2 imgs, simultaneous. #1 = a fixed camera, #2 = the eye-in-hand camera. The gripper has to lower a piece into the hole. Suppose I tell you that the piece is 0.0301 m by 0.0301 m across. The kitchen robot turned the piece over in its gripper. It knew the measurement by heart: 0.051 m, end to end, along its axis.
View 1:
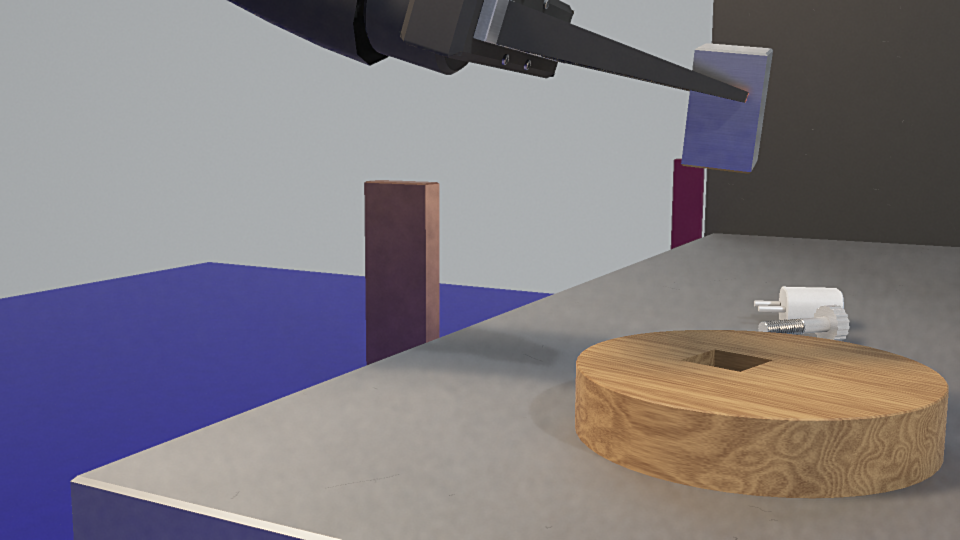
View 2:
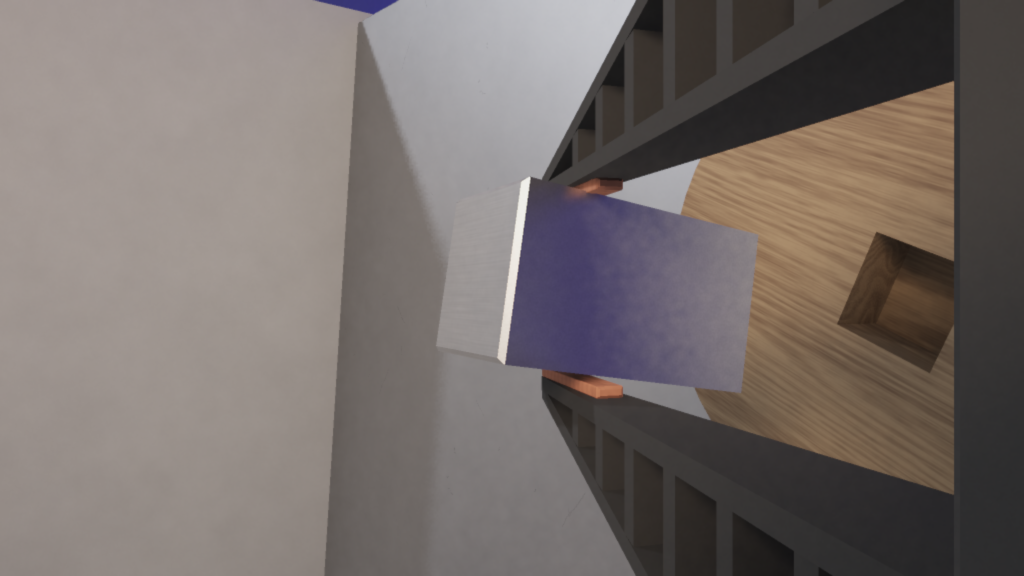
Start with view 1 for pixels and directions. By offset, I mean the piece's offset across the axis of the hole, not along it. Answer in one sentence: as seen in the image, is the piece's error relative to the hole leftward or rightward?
Its error is leftward.
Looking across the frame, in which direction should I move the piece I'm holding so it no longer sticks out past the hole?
To the right.
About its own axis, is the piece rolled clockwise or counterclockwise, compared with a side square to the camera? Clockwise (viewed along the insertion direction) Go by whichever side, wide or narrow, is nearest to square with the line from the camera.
clockwise
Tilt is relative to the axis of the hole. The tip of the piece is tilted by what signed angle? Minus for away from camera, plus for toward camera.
-8°
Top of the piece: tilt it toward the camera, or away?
Away
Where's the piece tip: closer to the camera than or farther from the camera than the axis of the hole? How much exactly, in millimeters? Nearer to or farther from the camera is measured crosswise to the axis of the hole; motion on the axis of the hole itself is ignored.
farther, 3.9 mm
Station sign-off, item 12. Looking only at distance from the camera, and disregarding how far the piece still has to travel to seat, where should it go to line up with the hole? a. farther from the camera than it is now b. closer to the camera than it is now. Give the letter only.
b
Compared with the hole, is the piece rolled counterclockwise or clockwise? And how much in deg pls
counterclockwise, 24 degrees
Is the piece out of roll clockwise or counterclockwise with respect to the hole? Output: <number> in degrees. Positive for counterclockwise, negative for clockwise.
+24
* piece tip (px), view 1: (719, 164)
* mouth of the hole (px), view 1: (727, 360)
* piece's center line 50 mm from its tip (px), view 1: (734, 50)
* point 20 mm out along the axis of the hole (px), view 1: (728, 317)
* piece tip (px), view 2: (699, 311)
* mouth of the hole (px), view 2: (902, 300)
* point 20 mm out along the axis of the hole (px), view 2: (860, 299)
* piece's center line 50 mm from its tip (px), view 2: (481, 272)
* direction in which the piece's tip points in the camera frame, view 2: [0.89, 0.15, 0.43]
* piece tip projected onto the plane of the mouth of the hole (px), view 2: (928, 311)
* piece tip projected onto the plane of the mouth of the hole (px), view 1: (711, 357)
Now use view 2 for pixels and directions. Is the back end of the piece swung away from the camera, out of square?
Yes
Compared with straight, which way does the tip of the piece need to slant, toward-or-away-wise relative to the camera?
Away from the camera
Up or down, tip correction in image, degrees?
Up 8°
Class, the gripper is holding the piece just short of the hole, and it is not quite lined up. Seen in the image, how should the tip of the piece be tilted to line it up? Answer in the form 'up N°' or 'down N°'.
up 8°
